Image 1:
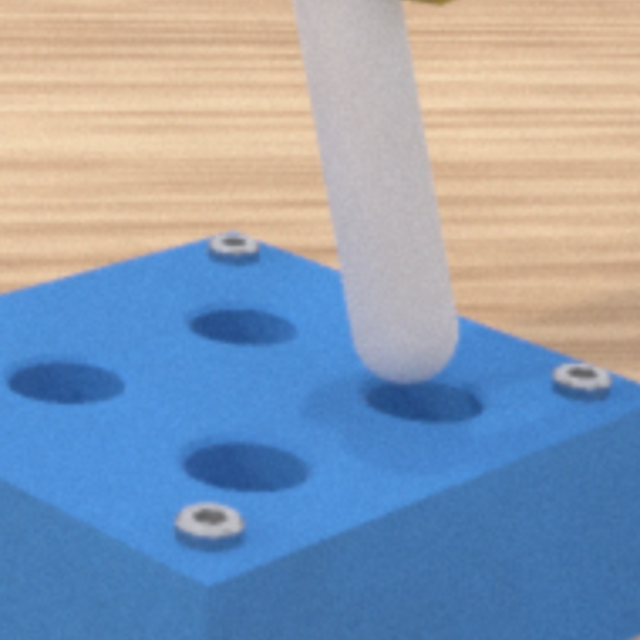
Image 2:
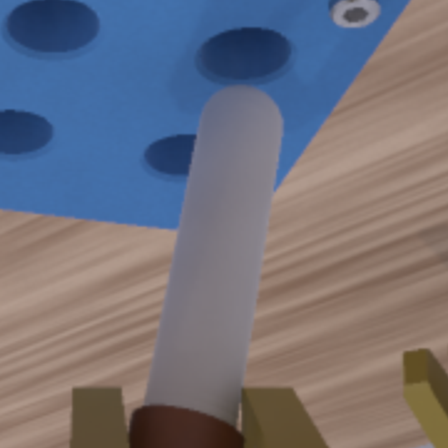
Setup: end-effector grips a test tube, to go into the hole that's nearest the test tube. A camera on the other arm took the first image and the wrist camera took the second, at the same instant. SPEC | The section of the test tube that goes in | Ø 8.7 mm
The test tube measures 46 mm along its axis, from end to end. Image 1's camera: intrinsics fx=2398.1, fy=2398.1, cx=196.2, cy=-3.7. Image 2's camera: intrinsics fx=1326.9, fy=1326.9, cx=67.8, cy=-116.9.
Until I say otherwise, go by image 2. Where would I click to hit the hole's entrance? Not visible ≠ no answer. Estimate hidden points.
[245, 58]
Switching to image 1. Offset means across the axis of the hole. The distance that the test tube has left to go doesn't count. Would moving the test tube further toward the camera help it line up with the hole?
No
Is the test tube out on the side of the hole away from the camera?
No
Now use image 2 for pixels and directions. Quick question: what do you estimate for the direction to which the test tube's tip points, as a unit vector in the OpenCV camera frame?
[0.23, -0.75, 0.62]
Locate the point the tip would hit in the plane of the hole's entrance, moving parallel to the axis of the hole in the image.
[245, 73]
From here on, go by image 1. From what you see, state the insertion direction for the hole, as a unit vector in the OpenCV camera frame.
[-0.05, 0.97, 0.23]
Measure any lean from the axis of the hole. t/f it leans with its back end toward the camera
false
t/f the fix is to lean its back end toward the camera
true
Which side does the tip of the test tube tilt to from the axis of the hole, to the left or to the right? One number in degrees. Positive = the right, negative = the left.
14
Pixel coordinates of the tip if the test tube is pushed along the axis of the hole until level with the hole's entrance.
[411, 407]
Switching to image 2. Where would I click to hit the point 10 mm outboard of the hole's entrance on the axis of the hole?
[254, 139]
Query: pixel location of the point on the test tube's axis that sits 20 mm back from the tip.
[216, 265]
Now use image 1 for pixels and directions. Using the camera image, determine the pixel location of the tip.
[413, 379]
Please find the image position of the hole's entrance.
[424, 396]
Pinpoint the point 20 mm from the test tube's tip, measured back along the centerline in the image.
[372, 145]
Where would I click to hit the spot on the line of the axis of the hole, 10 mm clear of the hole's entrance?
[433, 283]
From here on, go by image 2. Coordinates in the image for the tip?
[247, 91]
